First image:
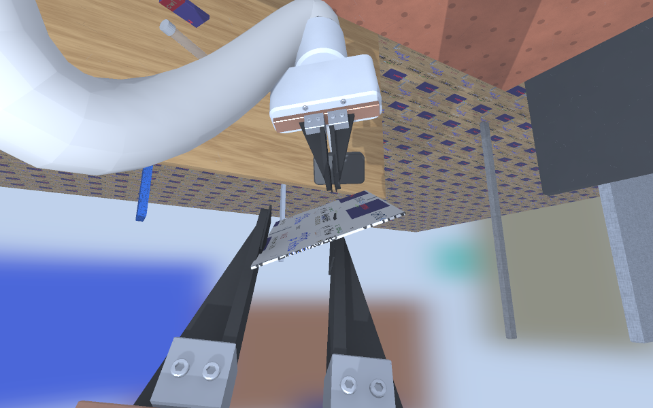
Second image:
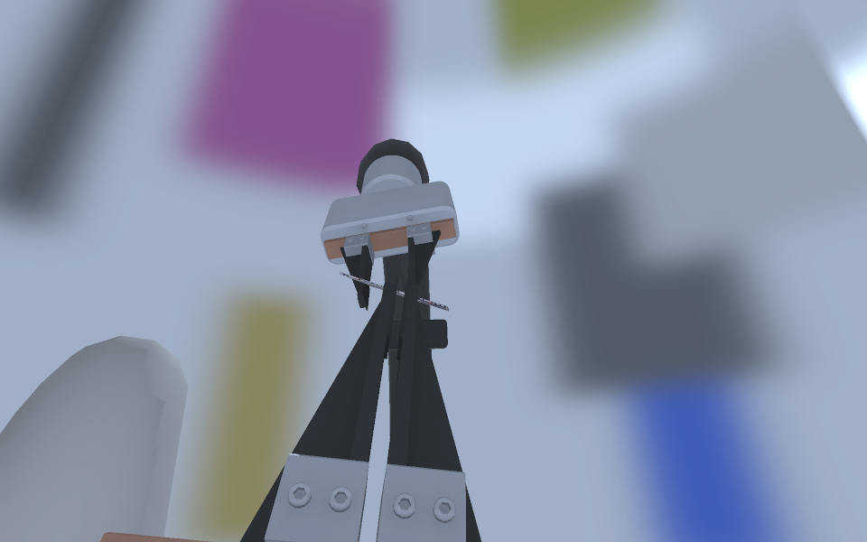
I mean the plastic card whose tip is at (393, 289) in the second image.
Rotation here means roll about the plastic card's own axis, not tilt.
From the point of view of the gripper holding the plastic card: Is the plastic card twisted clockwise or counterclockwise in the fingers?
counterclockwise
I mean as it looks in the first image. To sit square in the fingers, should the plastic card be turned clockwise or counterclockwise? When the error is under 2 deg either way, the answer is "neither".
clockwise
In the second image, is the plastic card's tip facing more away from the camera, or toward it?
toward
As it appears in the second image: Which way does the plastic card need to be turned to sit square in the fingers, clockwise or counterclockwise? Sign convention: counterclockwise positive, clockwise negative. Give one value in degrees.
27
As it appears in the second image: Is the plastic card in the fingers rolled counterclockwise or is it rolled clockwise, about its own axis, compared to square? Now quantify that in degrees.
27 deg clockwise
